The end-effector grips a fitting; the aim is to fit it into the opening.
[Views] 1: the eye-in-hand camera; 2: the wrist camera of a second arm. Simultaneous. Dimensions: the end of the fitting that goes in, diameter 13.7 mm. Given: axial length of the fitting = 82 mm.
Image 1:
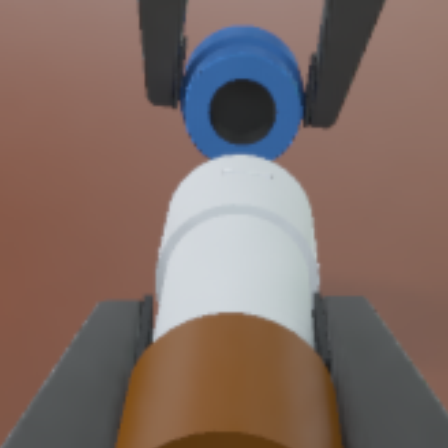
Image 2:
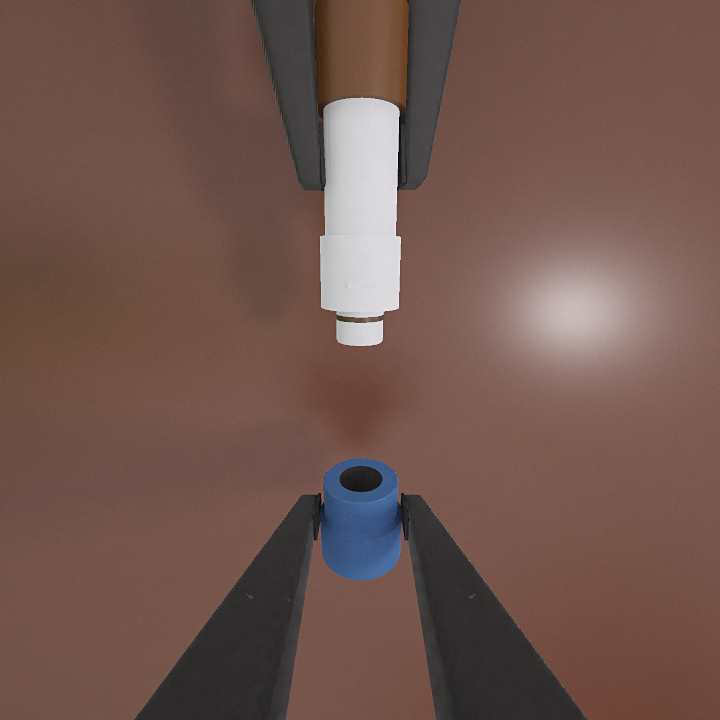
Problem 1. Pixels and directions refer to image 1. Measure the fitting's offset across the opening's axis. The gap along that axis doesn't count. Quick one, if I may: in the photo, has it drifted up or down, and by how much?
Down, 3.7 mm

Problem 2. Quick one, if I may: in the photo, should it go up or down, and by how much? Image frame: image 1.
Up, 3.7 mm

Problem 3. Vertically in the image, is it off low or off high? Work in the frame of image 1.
Low

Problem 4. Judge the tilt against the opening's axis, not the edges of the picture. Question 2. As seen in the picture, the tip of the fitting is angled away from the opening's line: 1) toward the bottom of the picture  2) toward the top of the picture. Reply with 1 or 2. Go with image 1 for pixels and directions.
2
